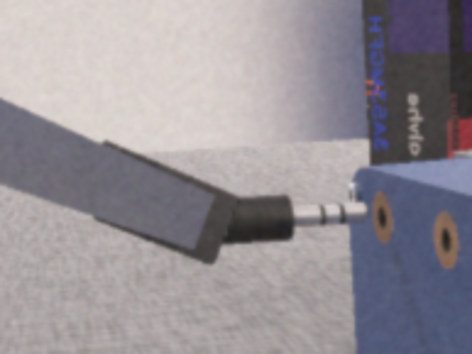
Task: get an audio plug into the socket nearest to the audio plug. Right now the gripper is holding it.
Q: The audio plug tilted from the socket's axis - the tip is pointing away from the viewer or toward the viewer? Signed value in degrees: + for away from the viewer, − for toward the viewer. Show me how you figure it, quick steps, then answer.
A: Tip at (365, 212)
20 mm back along its center line: (253, 219)
If it were straight, that would be at (254, 223)
The difference has a component of 0.7 px away from the viewer
At about 1.6 px/mm, that's 0.7 / 1.6 = 0.4 mm
Its tail end leans asin(0.4 / 20) = 1° that way, so its tip points toward the viewer
Final answer: -1

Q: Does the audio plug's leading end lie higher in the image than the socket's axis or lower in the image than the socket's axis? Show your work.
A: Tip at (365, 212), socket at (382, 217)
Gap along the axis ≈ 3.0 mm
Pushed straight in, it lands at (381, 211)
Its miss has a component of 6.4 px toward the top of the picture
Scale that way ≈ 5.8 px/mm
Offset = 6.4 / 5.8 = 1.1 mm
Final answer: higher

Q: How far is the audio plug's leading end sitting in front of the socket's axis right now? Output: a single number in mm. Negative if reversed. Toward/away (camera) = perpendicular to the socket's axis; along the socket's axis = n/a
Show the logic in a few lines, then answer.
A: Tip at (365, 212), socket at (382, 217)
Gap along the axis ≈ 3.0 mm
Pushed straight in, it lands at (381, 211)
Its miss has a component of 0.0 px toward the viewer
Scale that way ≈ 2.07 px/mm
Offset = 0.0 / 2.07 = 0.0 mm
Final answer: 0.0

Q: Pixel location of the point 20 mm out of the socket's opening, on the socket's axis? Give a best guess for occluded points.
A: (272, 228)
